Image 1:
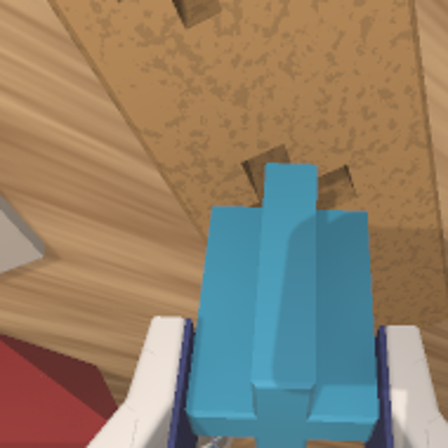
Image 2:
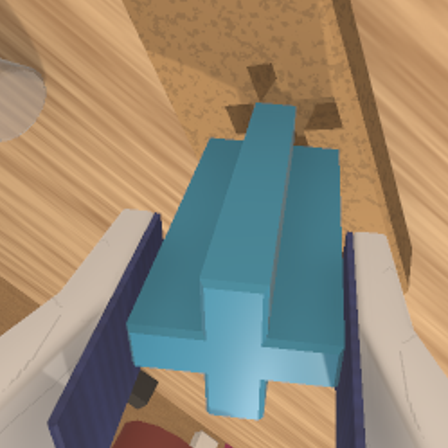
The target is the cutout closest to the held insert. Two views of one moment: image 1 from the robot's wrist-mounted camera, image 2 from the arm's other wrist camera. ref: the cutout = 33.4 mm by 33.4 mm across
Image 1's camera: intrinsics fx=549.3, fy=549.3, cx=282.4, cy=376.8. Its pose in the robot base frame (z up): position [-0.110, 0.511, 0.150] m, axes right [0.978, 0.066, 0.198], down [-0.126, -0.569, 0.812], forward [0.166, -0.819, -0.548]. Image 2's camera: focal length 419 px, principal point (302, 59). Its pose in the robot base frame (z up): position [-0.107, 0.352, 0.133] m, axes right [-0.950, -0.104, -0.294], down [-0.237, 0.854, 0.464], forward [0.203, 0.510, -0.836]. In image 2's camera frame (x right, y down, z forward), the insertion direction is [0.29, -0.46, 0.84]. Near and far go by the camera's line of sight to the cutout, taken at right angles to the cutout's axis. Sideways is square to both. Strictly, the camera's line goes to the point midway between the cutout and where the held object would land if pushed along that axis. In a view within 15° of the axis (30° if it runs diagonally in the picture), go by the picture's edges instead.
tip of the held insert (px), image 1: (289, 222)
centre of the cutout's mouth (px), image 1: (286, 209)
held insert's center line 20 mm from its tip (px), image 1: (286, 294)
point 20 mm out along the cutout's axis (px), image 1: (305, 267)
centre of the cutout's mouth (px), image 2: (281, 116)
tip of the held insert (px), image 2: (273, 157)
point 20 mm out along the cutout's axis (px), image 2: (253, 165)
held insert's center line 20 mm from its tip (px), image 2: (262, 214)
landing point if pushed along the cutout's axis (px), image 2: (287, 132)
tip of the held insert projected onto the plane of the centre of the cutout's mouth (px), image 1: (279, 192)

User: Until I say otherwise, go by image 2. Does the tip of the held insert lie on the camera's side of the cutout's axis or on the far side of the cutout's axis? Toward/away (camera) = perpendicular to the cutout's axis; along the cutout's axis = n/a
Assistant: far side

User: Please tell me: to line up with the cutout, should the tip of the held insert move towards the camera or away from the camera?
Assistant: towards

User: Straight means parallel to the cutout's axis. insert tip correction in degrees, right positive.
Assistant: 10

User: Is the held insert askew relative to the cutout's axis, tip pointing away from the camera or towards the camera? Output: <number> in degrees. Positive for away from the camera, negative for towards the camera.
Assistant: 10

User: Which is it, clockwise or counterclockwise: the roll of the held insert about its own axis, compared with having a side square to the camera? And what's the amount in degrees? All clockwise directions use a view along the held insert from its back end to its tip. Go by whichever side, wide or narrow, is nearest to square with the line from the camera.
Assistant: 7° counterclockwise

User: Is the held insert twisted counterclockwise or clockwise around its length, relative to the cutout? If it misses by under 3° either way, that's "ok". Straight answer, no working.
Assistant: clockwise

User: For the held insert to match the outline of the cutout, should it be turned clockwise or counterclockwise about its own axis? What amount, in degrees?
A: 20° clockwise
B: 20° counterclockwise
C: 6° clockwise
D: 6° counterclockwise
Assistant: B

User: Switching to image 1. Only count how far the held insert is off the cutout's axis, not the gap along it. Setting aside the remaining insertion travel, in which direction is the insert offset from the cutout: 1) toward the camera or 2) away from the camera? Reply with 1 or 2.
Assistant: 1

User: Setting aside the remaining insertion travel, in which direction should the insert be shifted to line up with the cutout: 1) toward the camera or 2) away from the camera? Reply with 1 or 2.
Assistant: 2
